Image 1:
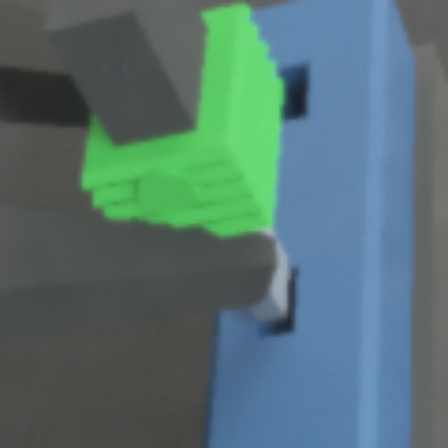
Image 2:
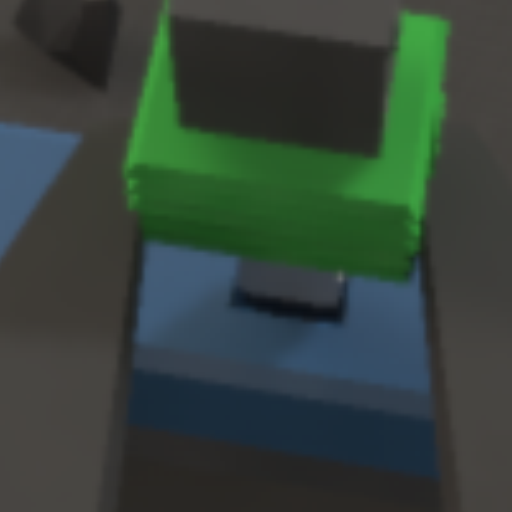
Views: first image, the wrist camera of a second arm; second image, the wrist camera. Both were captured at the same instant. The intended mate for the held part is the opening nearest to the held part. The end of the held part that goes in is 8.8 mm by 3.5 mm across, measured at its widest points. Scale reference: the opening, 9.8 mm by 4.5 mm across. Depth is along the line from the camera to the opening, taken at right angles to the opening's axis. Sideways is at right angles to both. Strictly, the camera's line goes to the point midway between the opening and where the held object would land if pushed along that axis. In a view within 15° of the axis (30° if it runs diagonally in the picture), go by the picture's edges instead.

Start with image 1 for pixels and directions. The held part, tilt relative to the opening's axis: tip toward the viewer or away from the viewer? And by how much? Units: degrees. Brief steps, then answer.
Tip at (276, 297)
30 mm back along its center line: (185, 129)
If it were straight, that would be at (188, 128)
The difference has a component of 0.8 px away from the viewer
At about 6.21 px/mm, that's 0.8 / 6.21 = 0.1 mm
Its rear end leans asin(0.1 / 30) = 0° that way
Answer: 0°
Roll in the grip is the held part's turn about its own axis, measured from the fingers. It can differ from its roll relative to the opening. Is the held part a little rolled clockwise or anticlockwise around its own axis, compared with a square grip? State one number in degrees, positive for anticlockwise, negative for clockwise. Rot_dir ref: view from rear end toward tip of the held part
-10
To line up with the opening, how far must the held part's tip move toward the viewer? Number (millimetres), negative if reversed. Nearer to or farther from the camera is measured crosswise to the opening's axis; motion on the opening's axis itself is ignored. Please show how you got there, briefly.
Image 1: tip at (276, 297), opening at (276, 301)
Image 2: tip at (291, 284), opening at (291, 291)
Let g be the gap along the axis, d the offset away from image 1's camera, and s the offset to the right in image 1
s ≈ 0.3 mm
In image 1 it looks 0.4 mm out along the axis: 0.68 g + 0.74 d = 0.4
In image 2 it looks 0.1 mm across the axis (right is positive): -0.97 d - 0.25 s = 0.1
Solving: g = 0.8 mm, d = -0.2 mm
Answer: -0.2
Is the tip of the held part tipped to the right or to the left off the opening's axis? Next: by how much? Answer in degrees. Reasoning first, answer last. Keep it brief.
Tip at (276, 297)
30 mm back along its center line: (185, 129)
If it were straight, that would be at (188, 128)
The difference has a component of 3.1 px to the left
At about 9.31 px/mm, that's 3.1 / 9.31 = 0.3 mm
Its rear end leans asin(0.3 / 30) = 1° that way, so its tip points to the right
Answer: right, 1°
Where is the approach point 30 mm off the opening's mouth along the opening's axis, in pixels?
(188, 134)
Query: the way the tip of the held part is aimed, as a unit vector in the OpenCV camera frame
[0.32, 0.50, 0.80]
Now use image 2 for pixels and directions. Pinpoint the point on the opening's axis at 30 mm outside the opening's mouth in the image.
(289, 133)
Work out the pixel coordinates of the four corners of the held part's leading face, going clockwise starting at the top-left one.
(255, 263), (333, 276), (328, 305), (250, 292)
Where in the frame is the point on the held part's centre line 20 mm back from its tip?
(290, 186)
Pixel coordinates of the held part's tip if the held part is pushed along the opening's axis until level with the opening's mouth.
(291, 288)
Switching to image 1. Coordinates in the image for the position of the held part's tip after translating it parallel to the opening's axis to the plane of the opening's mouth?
(278, 301)
